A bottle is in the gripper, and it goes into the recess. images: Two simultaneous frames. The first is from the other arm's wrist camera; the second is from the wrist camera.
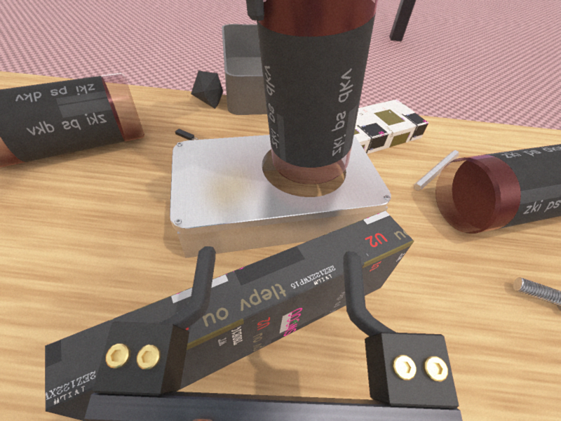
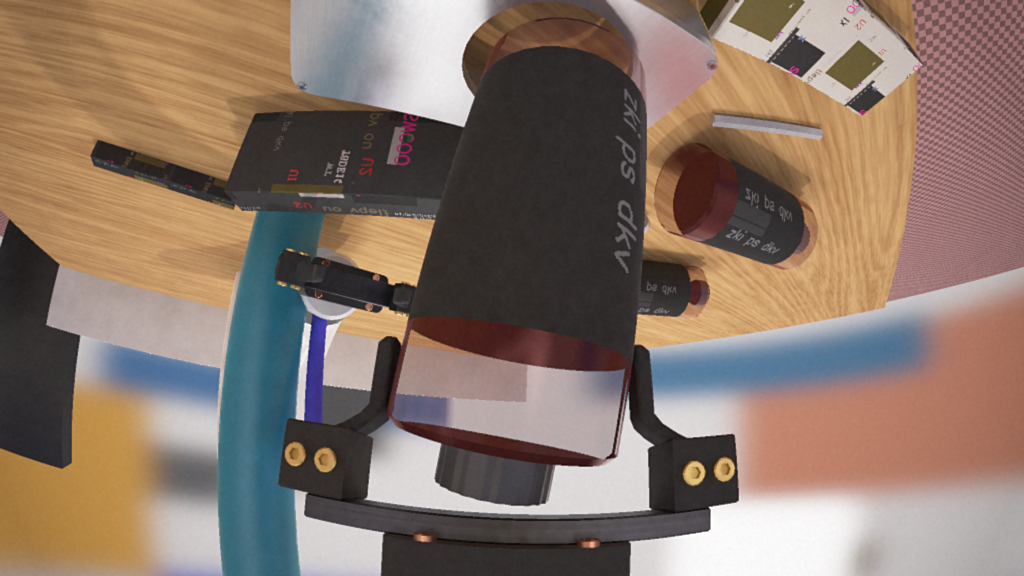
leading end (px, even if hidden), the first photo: (310, 157)
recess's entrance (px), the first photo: (304, 166)
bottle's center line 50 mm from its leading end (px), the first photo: (312, 97)
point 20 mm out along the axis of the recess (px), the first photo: (307, 144)
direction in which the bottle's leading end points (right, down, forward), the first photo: [0.07, 0.59, 0.81]
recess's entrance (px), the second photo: (547, 71)
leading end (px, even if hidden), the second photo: (566, 78)
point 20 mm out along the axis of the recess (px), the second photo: (548, 109)
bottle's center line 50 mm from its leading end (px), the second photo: (547, 189)
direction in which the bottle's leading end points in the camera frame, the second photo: [0.19, -0.94, 0.28]
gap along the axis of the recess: 5.0 mm
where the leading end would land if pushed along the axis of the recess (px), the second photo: (565, 70)
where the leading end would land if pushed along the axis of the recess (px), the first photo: (309, 162)
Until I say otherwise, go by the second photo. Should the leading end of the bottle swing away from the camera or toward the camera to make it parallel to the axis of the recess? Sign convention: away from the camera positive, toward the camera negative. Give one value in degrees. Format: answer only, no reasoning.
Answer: -1
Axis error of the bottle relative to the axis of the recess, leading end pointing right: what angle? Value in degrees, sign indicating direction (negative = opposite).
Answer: 8
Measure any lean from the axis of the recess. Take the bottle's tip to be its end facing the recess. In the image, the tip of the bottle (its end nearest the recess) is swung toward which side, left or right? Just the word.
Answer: right
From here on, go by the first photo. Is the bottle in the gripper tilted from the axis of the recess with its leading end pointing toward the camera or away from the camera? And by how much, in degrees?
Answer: away, 6°
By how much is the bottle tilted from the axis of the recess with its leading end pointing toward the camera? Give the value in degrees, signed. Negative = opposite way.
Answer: -6
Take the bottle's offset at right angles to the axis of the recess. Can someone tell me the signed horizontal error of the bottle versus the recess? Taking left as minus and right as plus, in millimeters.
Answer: +3.6 mm
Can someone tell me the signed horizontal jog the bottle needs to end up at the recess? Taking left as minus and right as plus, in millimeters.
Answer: -3.6 mm
